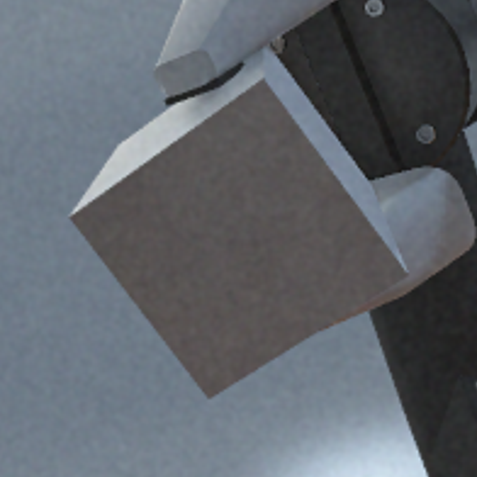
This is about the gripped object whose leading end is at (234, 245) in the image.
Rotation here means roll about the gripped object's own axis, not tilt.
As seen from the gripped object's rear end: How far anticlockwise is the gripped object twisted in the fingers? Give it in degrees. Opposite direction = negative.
-13
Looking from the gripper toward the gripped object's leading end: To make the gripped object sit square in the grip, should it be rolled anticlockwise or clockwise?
anticlockwise
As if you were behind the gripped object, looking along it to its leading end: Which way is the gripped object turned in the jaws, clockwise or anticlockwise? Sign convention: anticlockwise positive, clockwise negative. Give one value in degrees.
-13
